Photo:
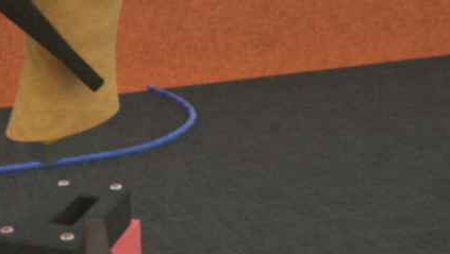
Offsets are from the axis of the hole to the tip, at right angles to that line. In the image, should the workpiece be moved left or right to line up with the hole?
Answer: Right
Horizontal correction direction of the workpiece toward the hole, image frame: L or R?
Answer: R
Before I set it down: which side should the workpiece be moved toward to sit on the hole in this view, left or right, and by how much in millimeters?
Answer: Right, 2.6 millimeters
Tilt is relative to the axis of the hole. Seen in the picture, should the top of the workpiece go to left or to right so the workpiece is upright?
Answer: left
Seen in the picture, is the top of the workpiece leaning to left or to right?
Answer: right
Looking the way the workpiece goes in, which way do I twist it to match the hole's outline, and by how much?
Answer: Counterclockwise, 18°
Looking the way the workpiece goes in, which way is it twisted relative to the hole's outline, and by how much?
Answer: Clockwise, 18°
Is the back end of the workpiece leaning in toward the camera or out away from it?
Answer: toward
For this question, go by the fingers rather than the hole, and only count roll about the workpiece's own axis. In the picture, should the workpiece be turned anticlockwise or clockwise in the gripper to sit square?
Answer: clockwise
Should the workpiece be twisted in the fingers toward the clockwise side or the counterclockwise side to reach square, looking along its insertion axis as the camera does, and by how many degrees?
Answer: the clockwise side, 29 degrees
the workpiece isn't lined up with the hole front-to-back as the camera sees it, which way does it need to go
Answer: back, away from the camera
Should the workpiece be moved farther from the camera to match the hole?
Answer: Yes
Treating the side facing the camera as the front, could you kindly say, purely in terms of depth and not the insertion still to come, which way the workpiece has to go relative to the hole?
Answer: Toward the back
